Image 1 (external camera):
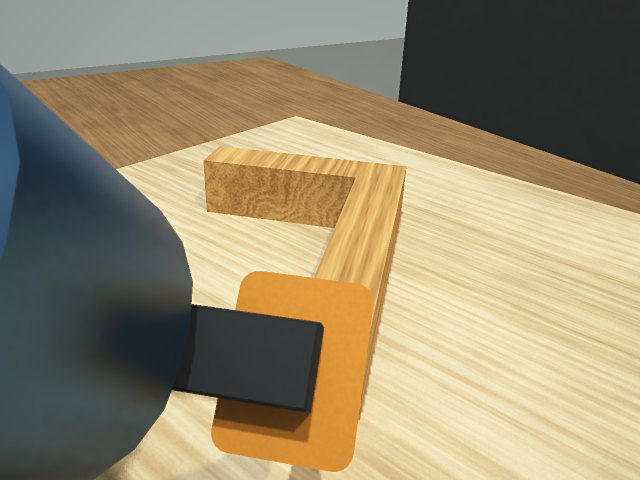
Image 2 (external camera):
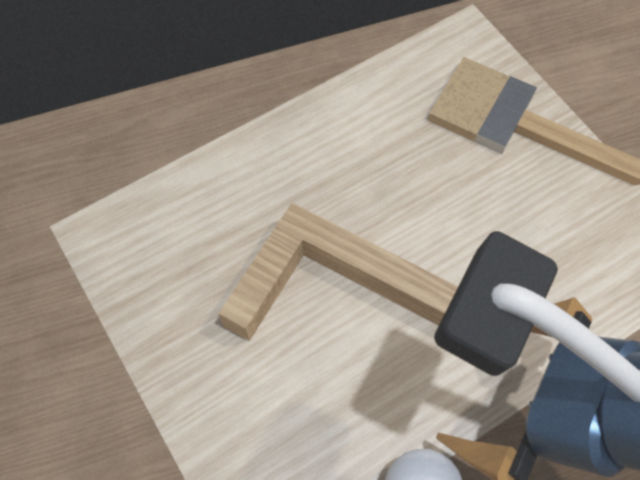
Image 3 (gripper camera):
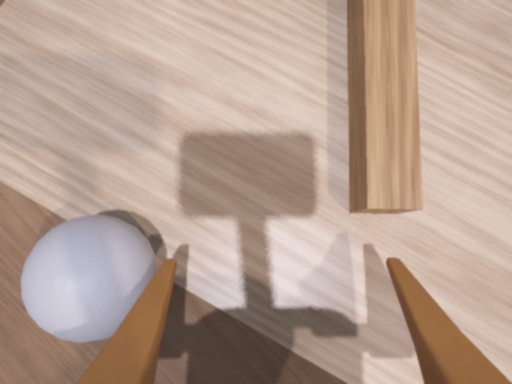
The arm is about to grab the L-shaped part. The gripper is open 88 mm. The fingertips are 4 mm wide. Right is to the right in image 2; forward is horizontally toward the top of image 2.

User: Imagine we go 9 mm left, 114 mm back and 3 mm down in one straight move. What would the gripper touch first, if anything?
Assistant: The ball
